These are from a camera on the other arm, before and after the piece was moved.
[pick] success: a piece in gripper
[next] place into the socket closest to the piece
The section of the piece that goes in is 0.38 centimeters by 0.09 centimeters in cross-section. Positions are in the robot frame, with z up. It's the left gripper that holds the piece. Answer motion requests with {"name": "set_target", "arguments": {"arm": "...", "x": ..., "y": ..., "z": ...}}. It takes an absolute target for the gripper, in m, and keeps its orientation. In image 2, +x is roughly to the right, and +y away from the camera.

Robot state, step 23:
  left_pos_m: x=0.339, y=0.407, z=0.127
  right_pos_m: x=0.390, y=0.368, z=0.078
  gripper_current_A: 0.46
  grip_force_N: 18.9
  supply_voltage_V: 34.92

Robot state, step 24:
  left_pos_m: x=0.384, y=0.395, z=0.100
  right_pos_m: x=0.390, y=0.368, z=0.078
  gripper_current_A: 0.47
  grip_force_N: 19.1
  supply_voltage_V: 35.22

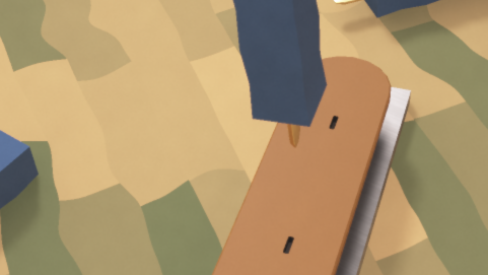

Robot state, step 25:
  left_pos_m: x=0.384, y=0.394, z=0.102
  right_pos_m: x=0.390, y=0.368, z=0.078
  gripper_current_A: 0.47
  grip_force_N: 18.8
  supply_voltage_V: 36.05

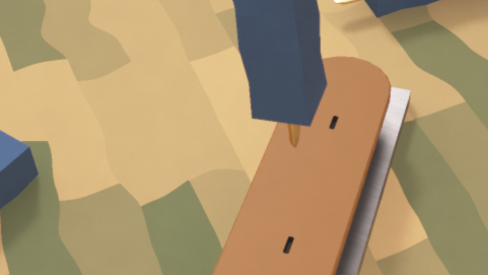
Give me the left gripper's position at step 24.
x=0.384, y=0.395, z=0.100

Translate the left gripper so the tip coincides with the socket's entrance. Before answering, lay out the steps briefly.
Now at x=0.384, y=0.394, z=0.102
Move by x=-0.002, y=-0.001, z=-0.027
x: 0.384 - 0.002 = 0.382
y: 0.394 - 0.001 = 0.393
z: 0.102 - 0.027 = 0.075
Answer: {"name": "set_target", "arguments": {"arm": "left", "x": 0.382, "y": 0.393, "z": 0.075}}

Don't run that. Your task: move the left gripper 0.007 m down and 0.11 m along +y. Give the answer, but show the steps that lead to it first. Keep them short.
Now at x=0.384, y=0.394, z=0.102
Move by x=0.000, y=0.110, z=-0.007
x: 0.384 + 0.000 = 0.384
y: 0.394 + 0.110 = 0.504
z: 0.102 - 0.007 = 0.095
Answer: {"name": "set_target", "arguments": {"arm": "left", "x": 0.384, "y": 0.504, "z": 0.095}}

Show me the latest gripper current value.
0.47 A
